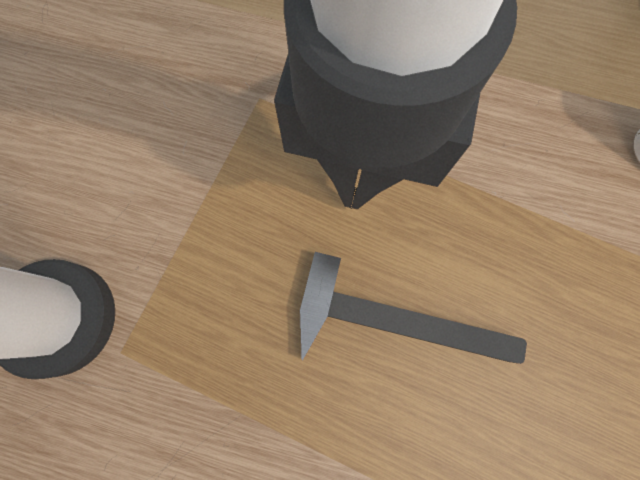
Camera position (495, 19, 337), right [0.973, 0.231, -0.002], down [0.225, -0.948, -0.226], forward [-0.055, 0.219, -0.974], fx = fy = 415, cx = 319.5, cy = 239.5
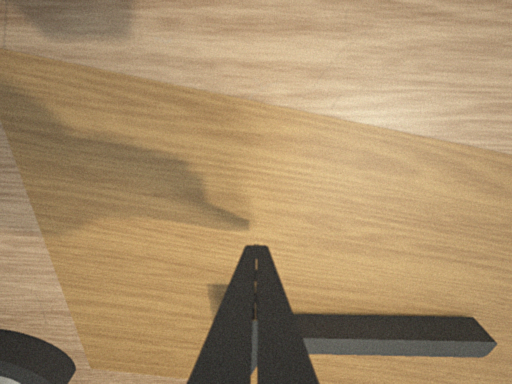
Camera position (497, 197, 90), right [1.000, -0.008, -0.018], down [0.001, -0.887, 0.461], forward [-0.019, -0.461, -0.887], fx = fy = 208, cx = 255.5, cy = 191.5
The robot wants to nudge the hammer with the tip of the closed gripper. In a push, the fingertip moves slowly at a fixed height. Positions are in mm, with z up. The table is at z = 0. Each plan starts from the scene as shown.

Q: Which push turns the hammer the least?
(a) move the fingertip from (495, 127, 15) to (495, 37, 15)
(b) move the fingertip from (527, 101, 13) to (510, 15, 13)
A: (a)

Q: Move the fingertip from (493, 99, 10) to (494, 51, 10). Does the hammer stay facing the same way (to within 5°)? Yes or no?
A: Yes

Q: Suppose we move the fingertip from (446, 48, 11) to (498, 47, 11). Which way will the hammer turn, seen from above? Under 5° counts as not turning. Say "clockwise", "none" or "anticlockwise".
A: none

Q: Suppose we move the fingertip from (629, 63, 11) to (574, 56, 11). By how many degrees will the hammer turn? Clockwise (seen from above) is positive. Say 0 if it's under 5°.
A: 0

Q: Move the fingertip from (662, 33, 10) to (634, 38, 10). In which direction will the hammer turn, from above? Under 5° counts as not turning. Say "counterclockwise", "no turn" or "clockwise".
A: no turn

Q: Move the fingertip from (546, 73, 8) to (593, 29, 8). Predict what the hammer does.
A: It slides, and turns clockwise by about 15° (seen from above).

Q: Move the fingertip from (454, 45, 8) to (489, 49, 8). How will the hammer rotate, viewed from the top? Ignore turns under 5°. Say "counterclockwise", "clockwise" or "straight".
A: straight
